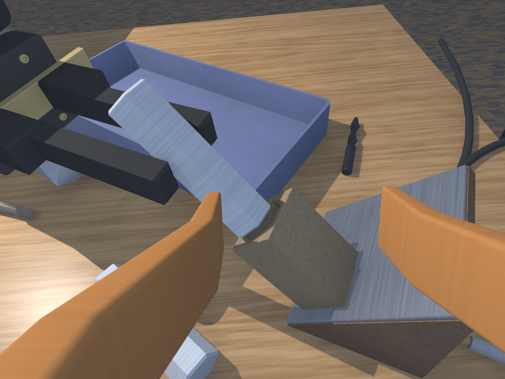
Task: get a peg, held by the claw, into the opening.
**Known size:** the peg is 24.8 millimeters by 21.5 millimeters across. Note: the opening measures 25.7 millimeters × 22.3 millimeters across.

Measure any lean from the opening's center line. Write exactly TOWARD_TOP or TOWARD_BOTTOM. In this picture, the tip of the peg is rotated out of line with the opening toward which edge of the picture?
TOWARD_BOTTOM

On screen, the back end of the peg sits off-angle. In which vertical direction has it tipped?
Up

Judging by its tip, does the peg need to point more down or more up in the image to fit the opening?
up

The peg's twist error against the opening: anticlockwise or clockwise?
The twist error is clockwise.

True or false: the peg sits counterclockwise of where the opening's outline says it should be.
False.

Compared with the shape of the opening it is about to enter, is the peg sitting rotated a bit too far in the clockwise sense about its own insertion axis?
Yes

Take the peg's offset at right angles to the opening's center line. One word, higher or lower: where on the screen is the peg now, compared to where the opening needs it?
lower

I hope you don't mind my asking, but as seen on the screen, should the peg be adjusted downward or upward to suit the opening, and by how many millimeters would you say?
Upward, 3.3 mm

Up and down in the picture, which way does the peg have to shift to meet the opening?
Up

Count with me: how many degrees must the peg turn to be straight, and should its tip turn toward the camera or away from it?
2 degrees, away from the camera.

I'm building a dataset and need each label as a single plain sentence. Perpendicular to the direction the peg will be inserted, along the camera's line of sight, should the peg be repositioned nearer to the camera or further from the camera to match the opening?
It should be repositioned further from the camera.
